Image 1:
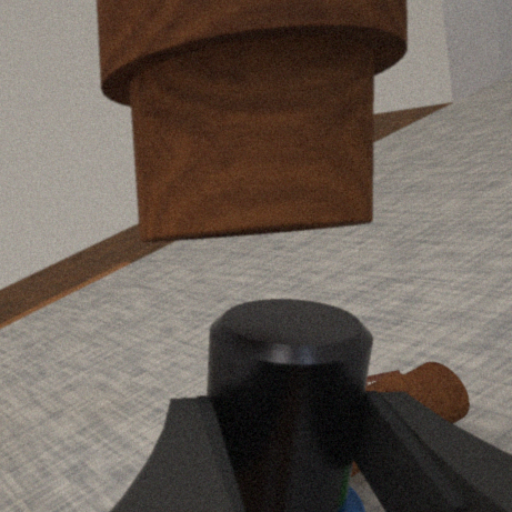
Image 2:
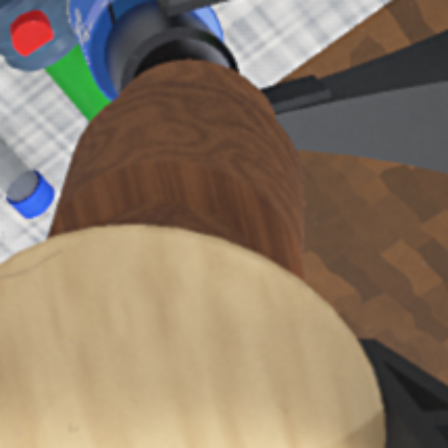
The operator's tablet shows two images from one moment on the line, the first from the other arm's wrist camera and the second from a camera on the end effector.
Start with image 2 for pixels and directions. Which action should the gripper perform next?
Swing the gripped part's rear end 14 degrees right and 7 degrees up in the image, pivoting on its leading end. Move the gripped part 6.8 mm up in the image. Then slide it straight on.
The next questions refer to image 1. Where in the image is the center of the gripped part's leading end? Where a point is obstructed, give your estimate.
(252, 233)
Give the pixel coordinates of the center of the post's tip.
(290, 320)
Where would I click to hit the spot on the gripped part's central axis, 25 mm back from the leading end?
(246, 51)
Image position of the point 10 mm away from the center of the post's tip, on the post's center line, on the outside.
(296, 256)
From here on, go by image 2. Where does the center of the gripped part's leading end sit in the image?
(191, 140)
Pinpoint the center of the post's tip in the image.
(182, 88)
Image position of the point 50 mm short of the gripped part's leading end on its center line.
(171, 268)
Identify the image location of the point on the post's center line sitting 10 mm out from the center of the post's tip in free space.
(191, 102)
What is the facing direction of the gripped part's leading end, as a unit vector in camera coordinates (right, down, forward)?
[0.22, -0.42, 0.88]
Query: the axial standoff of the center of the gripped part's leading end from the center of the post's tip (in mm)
13.3 mm
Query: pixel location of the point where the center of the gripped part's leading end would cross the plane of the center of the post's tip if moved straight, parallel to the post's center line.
(179, 120)
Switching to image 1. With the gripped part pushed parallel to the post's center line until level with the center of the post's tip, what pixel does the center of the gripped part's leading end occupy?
(246, 317)
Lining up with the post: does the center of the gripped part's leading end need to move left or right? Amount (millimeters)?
right, 6.8 mm
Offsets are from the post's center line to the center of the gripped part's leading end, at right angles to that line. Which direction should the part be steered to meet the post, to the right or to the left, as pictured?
It should be steered to the right.
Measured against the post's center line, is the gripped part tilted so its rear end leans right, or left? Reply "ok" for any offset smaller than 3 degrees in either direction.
left
